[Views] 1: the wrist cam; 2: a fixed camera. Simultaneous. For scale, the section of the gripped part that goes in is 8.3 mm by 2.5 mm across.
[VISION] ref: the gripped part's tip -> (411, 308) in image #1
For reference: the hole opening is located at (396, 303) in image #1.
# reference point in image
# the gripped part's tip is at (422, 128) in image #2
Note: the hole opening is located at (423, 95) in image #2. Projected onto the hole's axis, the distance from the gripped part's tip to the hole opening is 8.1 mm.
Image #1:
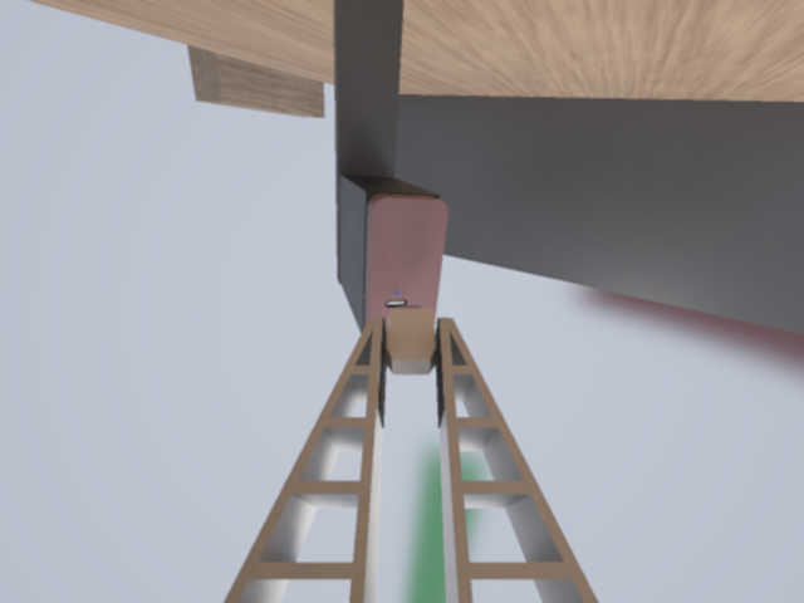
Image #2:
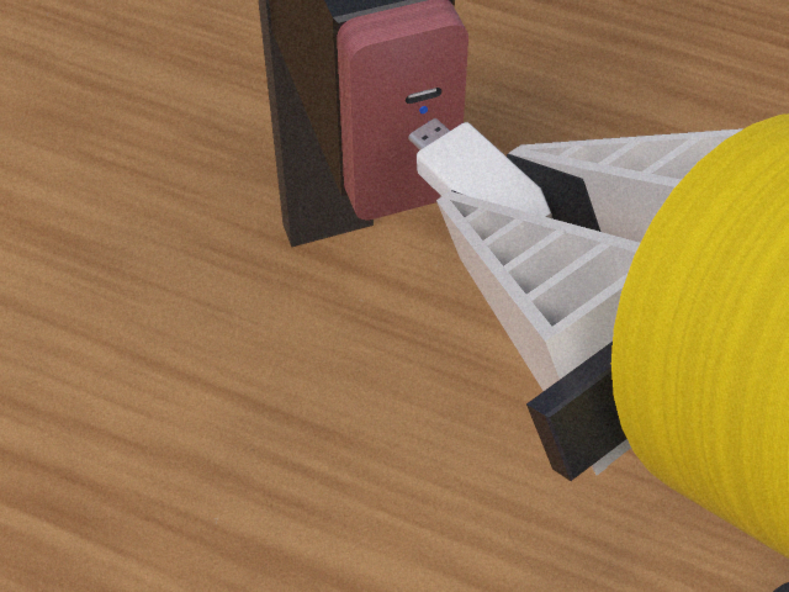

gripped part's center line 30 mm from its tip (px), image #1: (411, 352)
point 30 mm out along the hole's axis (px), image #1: (422, 342)
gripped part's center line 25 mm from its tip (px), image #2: (493, 195)
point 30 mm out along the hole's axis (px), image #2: (471, 190)
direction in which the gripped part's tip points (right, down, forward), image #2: [-0.60, -0.64, 0.48]
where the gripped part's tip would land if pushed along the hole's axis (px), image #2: (410, 104)
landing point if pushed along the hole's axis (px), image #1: (404, 299)
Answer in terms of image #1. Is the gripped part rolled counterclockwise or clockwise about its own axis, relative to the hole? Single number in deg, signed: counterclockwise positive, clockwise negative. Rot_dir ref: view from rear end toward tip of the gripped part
5
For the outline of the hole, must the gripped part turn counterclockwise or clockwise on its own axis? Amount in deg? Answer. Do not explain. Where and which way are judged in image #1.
clockwise, 5°
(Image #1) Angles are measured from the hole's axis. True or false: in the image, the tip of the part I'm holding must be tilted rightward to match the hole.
False
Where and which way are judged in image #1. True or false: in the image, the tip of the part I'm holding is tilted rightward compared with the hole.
True
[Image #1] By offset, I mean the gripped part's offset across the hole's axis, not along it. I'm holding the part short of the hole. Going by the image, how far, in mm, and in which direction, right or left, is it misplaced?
3.3 mm, right
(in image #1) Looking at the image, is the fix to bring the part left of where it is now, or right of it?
The fix is to bring it left.
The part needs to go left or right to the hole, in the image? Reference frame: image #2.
Right
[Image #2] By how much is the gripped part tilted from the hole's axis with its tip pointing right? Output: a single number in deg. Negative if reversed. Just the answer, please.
-17
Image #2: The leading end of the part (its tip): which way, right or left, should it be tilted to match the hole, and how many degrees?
Right, 17°
